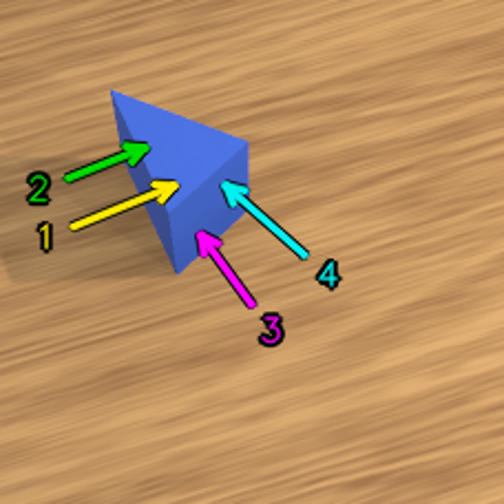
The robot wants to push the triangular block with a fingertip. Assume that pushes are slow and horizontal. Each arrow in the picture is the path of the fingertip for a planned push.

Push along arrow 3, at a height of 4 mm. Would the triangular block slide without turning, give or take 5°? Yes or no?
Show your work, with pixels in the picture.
The push goes from (252, 304) to (200, 234).
In the picture, it goes mostly up.
The center of mass is at (179, 182). Projected to the push's height, it's at (182, 207).
The push's line passes through the center of mass.
Pushing up, through the center of mass, slides it with almost no turn.
Answer: Yes
